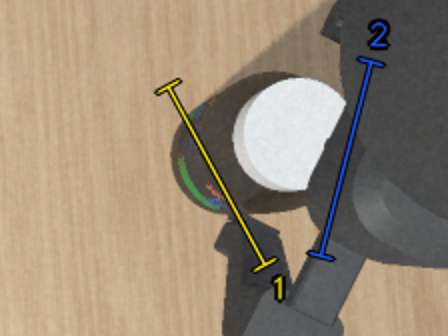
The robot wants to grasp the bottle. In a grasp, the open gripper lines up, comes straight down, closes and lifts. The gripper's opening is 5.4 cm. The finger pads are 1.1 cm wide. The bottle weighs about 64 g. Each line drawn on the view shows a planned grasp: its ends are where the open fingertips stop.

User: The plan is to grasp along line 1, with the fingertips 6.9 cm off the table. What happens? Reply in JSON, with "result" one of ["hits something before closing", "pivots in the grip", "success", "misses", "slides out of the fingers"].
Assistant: {"result": "slides out of the fingers"}
